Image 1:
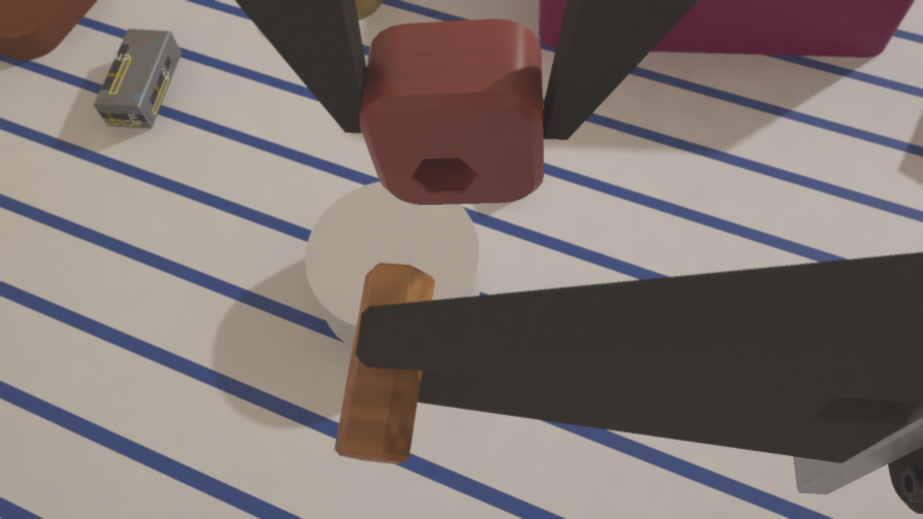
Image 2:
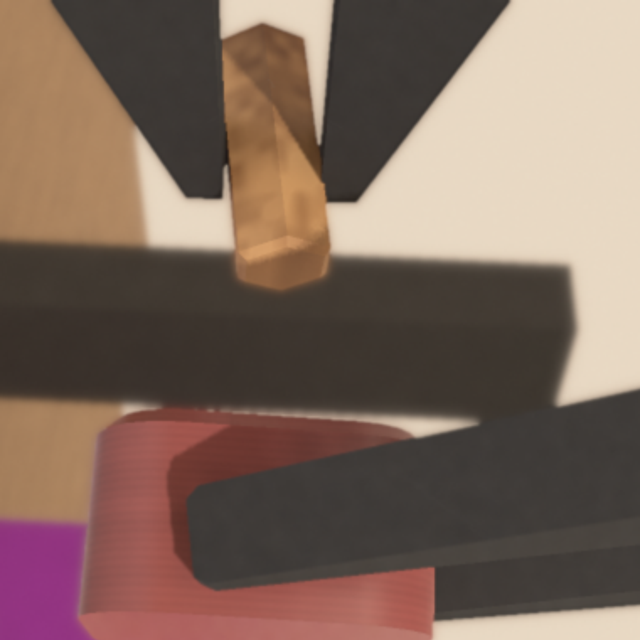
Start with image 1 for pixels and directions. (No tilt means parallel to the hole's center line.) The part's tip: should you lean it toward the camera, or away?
away
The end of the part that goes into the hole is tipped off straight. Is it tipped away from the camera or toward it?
toward
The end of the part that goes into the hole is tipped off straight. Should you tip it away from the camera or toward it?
away
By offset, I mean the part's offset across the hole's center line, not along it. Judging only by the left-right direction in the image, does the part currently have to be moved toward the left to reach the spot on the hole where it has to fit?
No
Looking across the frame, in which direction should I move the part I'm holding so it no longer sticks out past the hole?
To the right.
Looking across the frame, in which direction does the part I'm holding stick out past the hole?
To the left.
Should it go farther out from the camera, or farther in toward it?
Farther out from the camera, 4.3 mm.
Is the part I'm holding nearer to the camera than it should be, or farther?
It's nearer than it should be.
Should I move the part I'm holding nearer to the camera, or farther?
I should move it farther.
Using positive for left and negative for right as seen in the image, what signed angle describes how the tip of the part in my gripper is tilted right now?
-4°
